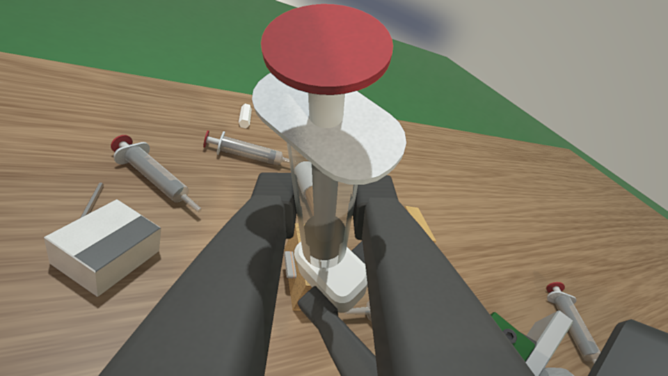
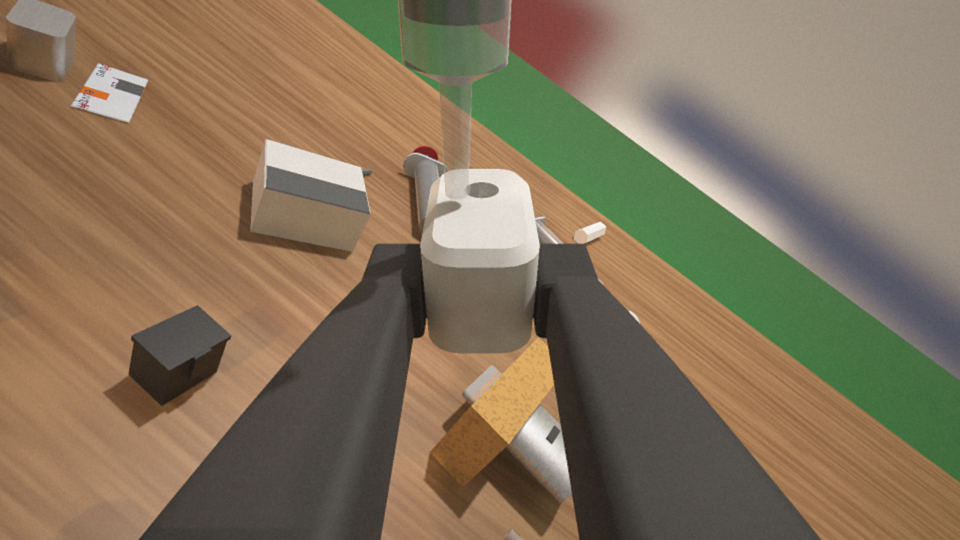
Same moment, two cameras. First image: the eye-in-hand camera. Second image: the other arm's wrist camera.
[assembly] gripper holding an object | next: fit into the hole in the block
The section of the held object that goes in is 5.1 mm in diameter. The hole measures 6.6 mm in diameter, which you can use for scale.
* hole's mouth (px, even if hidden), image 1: [323, 252]
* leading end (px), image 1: [324, 267]
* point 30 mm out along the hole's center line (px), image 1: [320, 221]
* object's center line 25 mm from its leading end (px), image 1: [324, 244]
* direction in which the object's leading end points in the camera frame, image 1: [-0.03, 0.52, 0.85]
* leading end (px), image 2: [456, 193]
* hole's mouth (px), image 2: [481, 189]
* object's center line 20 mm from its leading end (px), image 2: [455, 78]
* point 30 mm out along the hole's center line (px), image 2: [482, 13]
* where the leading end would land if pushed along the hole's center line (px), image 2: [457, 203]
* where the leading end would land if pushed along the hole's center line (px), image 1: [324, 268]

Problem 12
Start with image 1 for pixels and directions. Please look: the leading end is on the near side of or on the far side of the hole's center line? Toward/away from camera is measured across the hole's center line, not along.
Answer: near side

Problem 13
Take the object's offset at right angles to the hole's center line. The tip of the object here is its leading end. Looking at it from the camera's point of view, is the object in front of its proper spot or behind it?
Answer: front

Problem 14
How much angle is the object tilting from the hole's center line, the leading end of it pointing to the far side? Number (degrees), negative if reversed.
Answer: 0.8

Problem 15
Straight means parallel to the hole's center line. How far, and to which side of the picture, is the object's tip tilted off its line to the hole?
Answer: 2.2° to the left

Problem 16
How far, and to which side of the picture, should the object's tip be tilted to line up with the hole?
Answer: 2.2° to the right
